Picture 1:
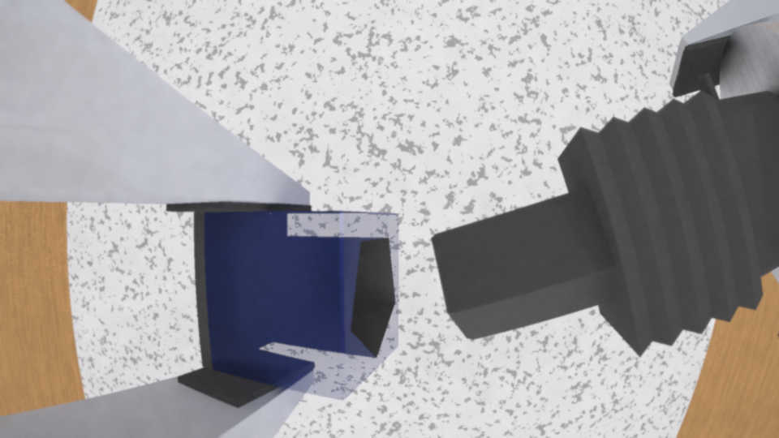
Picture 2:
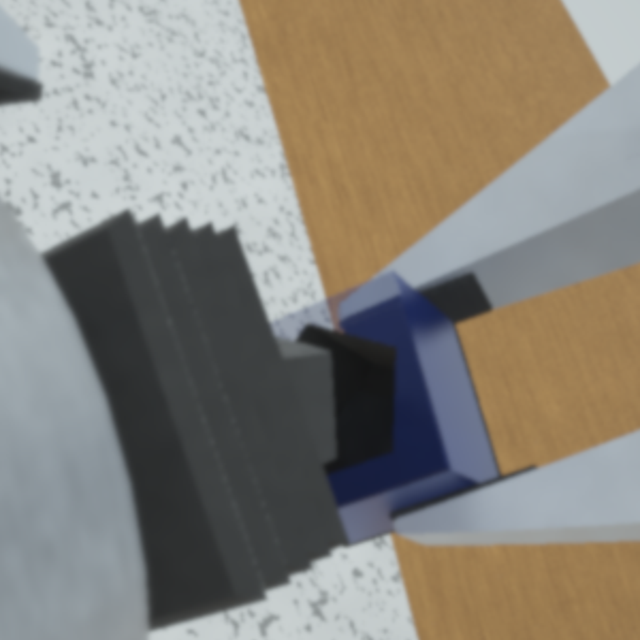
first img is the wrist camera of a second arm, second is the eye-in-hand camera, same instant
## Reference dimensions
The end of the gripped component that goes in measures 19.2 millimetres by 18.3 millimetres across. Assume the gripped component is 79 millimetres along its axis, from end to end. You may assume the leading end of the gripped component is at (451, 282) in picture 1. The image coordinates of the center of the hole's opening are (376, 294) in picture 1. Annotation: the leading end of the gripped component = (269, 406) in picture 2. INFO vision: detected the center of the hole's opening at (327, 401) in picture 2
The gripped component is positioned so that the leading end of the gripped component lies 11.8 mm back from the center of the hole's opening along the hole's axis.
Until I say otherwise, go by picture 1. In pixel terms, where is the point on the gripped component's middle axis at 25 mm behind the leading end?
(600, 238)

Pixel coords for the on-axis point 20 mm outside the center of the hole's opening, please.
(501, 300)

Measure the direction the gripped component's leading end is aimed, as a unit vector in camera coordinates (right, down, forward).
[-0.91, 0.29, 0.28]

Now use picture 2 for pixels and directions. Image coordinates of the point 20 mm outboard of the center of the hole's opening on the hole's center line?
(253, 366)

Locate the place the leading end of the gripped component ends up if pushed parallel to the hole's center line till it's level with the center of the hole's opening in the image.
(311, 423)

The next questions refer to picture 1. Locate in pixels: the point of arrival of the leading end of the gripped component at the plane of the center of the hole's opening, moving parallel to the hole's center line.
(381, 279)

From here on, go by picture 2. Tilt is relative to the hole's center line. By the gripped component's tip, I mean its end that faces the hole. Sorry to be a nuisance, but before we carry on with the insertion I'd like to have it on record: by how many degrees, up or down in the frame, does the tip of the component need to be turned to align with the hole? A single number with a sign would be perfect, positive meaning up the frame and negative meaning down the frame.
-13.2°

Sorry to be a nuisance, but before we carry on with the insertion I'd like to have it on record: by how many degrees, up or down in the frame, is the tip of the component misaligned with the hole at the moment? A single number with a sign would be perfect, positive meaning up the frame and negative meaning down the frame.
+13.2°

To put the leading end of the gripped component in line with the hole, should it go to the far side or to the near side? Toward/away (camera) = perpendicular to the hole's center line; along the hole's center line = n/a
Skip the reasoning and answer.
Near side

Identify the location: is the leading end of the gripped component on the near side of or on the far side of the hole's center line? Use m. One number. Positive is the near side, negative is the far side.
-0.001

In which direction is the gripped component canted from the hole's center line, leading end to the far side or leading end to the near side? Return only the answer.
Far side

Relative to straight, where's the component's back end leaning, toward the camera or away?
It's leaning toward the camera.

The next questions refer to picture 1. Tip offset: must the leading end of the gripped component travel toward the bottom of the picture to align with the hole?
Yes
